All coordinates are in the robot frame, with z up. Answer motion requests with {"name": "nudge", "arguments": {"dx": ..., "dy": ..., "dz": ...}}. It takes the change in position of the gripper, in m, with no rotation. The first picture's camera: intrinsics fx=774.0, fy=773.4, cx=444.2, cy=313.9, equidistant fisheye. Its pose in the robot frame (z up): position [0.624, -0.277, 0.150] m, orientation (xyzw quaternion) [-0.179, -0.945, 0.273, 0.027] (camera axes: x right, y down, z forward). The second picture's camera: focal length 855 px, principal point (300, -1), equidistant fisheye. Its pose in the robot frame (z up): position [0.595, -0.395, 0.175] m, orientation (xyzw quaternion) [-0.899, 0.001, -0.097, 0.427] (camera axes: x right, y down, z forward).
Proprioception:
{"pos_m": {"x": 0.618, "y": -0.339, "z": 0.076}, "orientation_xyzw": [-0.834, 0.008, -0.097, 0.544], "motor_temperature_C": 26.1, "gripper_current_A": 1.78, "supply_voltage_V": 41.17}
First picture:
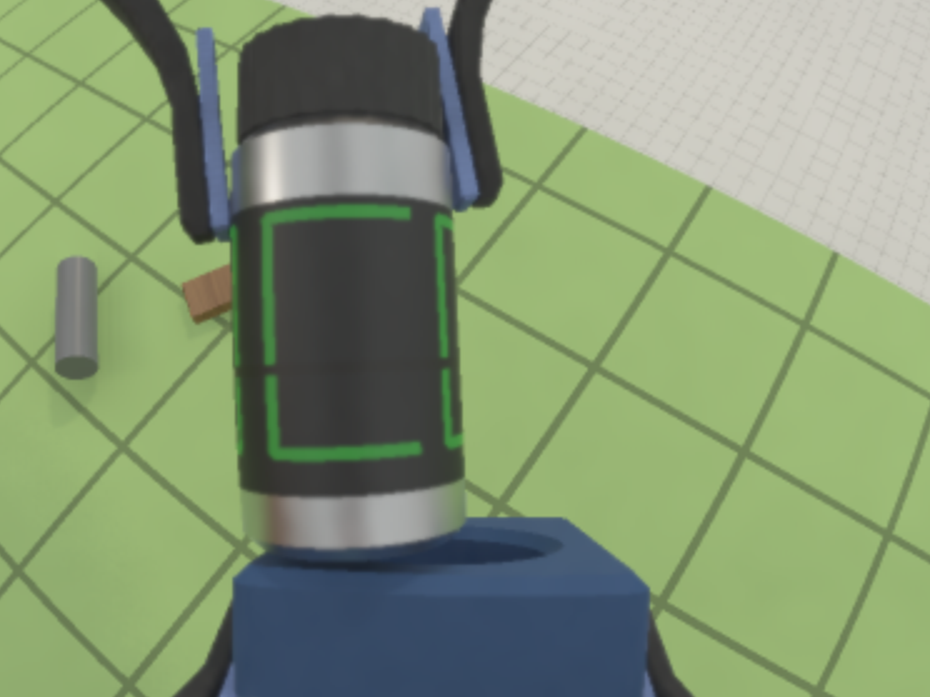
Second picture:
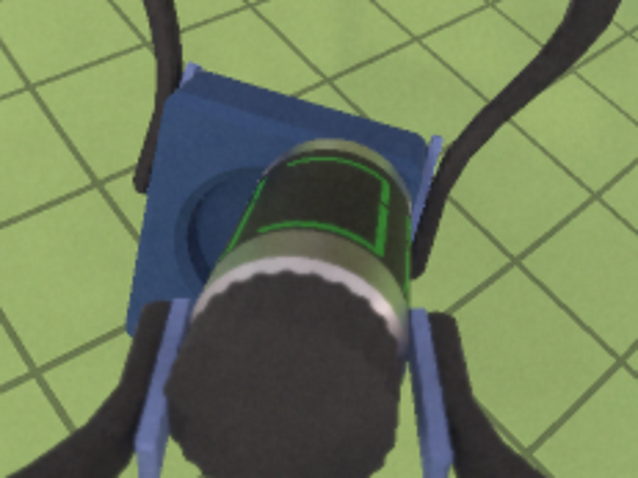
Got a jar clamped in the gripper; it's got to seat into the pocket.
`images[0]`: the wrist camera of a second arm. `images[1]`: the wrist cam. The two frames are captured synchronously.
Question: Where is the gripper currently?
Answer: {"x": 0.618, "y": -0.339, "z": 0.076}

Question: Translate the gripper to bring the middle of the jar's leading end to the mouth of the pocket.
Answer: {"name": "nudge", "arguments": {"dx": -0.010, "dy": 0.000, "dz": -0.015}}
